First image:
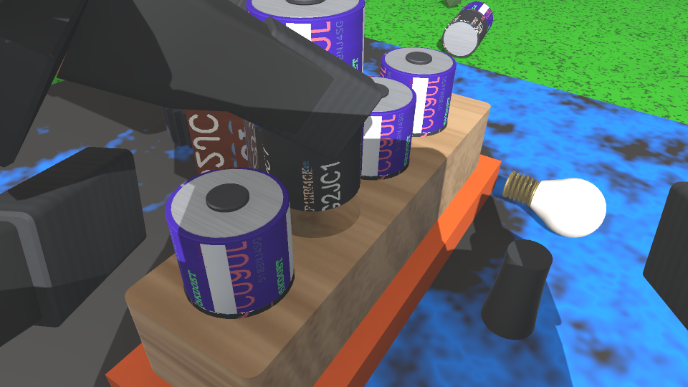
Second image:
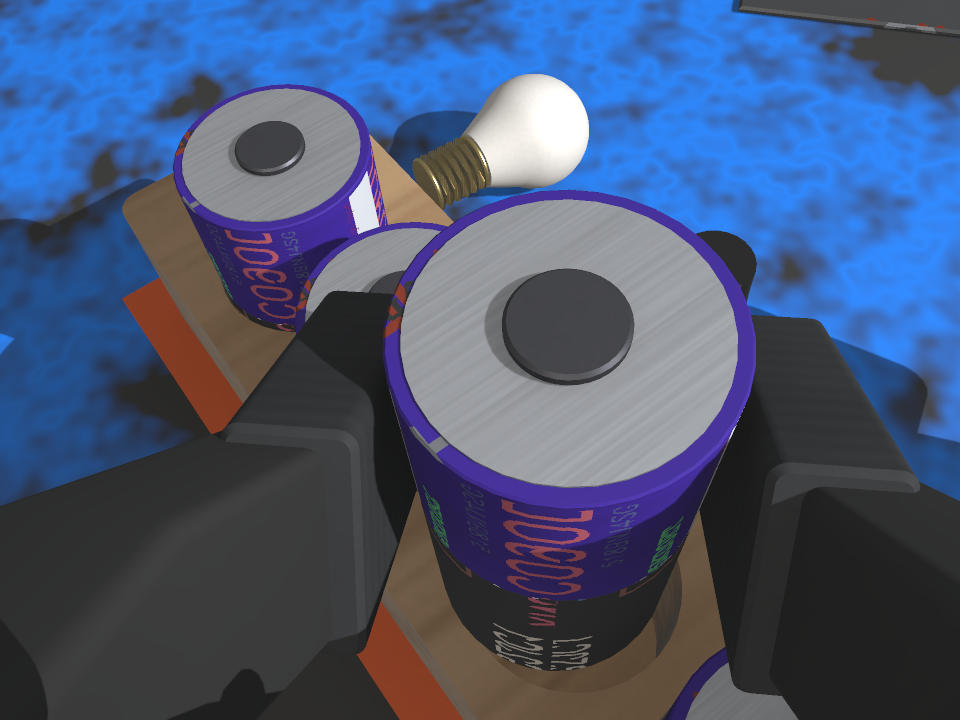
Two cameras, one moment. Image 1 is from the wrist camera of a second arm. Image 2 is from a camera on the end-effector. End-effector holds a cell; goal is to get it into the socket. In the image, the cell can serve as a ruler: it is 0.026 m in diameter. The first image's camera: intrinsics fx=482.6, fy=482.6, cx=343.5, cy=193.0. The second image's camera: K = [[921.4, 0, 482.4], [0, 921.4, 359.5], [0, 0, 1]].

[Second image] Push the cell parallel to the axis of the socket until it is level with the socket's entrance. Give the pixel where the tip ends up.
(551, 574)
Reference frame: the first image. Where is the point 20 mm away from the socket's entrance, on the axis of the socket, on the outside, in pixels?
(313, 146)
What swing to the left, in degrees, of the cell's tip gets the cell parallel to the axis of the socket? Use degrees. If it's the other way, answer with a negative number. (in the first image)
1.1
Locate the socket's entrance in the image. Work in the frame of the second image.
(572, 579)
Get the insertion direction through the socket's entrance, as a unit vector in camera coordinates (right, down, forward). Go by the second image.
[0.05, 0.52, 0.85]
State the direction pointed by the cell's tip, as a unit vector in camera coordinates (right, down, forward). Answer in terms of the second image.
[0.05, 0.50, 0.86]
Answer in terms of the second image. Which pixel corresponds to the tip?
(552, 556)
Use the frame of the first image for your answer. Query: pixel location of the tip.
(314, 183)
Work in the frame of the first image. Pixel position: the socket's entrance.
(315, 206)
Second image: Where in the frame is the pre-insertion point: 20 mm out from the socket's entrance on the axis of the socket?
(579, 519)
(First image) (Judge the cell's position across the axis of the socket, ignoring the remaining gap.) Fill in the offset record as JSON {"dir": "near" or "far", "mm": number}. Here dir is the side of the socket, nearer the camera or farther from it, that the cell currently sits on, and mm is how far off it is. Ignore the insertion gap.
{"dir": "far", "mm": 3}
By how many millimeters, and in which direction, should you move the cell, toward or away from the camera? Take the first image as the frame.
3 mm toward the camera
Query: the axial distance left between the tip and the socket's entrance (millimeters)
6
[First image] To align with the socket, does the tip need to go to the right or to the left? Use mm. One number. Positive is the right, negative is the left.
0
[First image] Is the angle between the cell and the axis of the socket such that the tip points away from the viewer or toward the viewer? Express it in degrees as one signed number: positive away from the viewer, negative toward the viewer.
0.4
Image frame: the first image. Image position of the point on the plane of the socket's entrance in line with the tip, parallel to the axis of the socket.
(314, 201)
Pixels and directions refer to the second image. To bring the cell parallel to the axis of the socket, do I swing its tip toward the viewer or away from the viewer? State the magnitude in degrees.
1.1° toward
